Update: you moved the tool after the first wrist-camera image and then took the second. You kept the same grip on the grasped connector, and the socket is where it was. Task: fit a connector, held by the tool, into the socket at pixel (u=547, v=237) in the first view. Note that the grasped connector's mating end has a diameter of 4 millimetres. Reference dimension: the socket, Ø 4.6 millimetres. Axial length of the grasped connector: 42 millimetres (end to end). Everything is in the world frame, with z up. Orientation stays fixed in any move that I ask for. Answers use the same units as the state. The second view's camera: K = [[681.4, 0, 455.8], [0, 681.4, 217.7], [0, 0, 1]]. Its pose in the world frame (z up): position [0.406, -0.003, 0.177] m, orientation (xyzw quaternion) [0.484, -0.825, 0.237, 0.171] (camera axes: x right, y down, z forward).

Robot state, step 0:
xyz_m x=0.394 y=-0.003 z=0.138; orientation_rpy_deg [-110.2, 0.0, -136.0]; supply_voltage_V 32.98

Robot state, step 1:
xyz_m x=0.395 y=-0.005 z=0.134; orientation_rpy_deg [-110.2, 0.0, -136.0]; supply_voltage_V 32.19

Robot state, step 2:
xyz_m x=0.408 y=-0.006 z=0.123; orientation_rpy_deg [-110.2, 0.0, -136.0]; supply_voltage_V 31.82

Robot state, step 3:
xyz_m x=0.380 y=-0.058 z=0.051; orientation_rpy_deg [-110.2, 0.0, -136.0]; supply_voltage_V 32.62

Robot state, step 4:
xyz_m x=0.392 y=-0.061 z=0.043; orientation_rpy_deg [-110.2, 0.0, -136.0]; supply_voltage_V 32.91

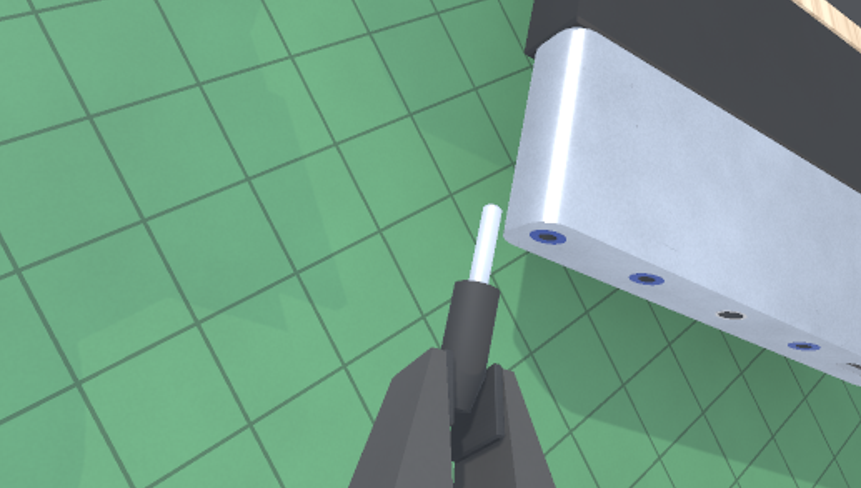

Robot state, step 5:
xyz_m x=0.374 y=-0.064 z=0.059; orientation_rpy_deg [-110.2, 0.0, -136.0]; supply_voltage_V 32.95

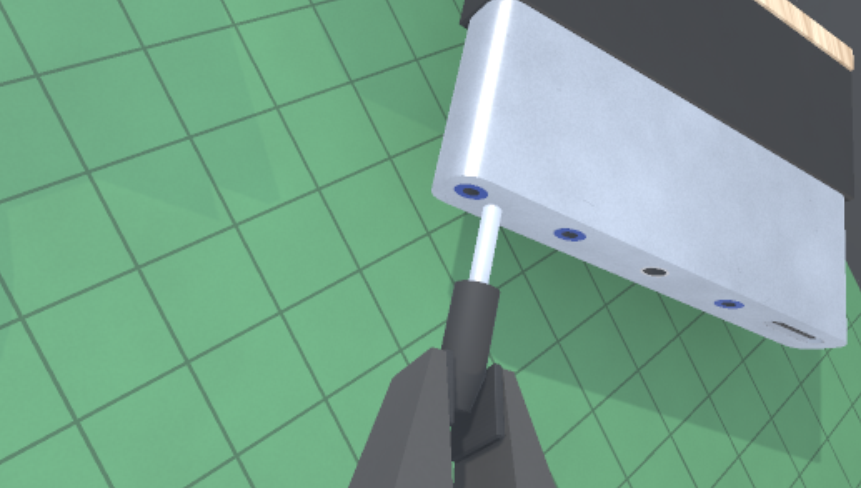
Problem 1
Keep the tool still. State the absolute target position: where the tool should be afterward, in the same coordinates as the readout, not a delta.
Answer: x=0.374 y=-0.064 z=0.059
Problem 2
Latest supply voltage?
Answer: 32.95 V
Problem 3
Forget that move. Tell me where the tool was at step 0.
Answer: x=0.394 y=-0.003 z=0.138
